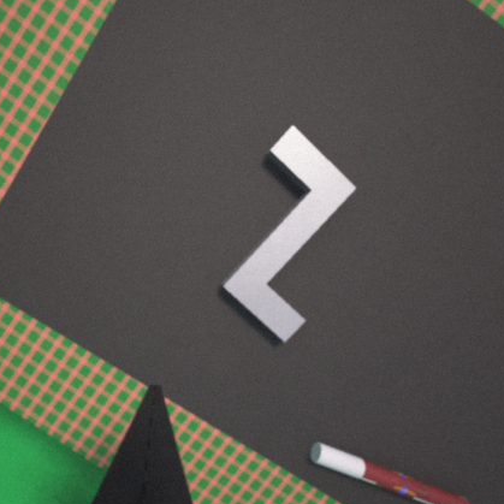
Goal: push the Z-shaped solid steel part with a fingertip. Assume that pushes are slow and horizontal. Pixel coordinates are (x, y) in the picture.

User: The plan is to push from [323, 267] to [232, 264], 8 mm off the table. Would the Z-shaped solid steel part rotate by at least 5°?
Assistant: Yes
